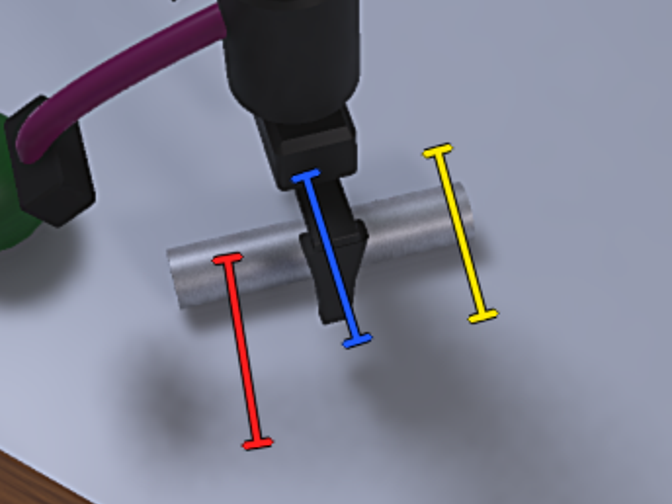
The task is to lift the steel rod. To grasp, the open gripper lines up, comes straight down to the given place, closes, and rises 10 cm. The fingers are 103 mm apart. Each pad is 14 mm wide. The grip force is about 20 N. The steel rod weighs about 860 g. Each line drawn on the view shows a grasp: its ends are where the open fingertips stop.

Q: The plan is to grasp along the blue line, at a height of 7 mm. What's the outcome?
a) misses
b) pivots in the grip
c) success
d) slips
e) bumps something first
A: c
